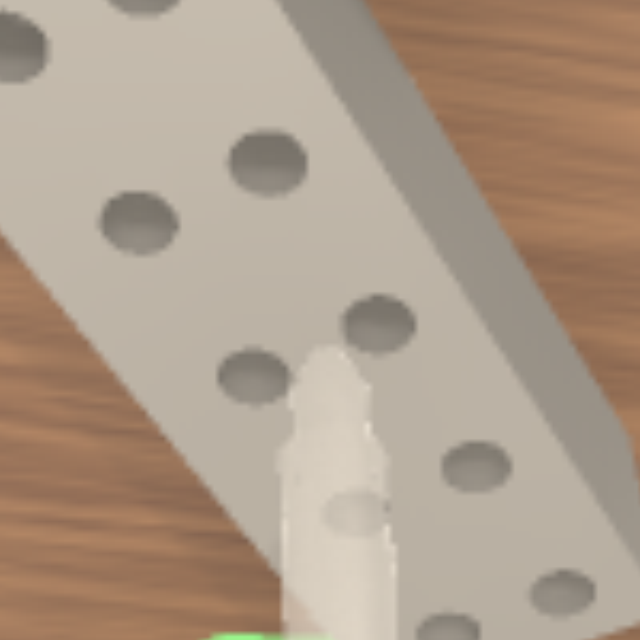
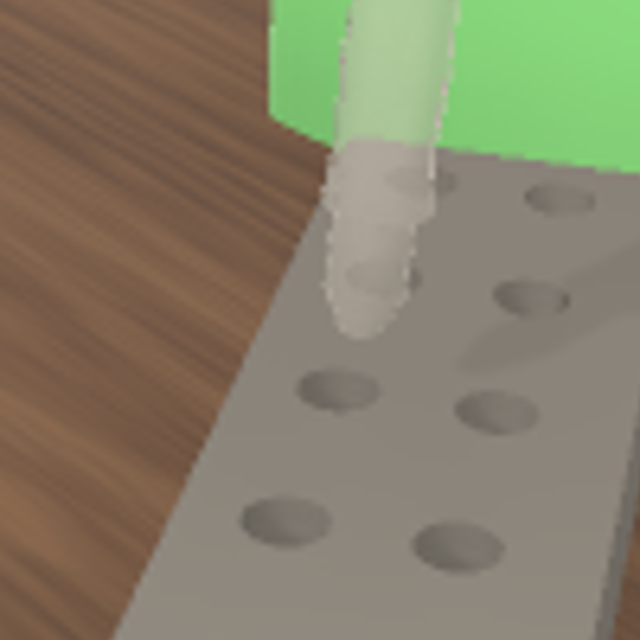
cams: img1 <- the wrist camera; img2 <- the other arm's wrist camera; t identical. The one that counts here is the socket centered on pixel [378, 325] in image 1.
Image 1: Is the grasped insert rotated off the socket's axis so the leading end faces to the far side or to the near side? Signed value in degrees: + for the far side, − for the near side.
-11
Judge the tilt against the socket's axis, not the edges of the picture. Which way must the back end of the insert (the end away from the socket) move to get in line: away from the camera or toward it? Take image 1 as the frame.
Toward it
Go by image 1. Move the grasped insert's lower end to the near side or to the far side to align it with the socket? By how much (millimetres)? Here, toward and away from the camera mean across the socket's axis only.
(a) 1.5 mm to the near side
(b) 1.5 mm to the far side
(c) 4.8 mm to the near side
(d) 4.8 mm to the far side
d
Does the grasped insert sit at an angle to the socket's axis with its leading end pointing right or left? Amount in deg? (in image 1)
3 deg left
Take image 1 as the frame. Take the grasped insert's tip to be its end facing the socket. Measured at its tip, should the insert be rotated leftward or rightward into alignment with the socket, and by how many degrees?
Rightward, 3°
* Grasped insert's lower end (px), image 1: [328, 357]
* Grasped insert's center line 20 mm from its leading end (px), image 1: [335, 504]
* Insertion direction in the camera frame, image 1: [0.01, -0.51, 0.86]
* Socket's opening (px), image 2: [338, 389]
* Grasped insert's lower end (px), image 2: [359, 333]
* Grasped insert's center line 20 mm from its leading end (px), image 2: [384, 152]
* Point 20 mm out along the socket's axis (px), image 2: [346, 229]
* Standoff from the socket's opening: 11.6 mm
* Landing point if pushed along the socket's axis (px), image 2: [353, 425]
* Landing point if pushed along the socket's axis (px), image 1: [329, 295]
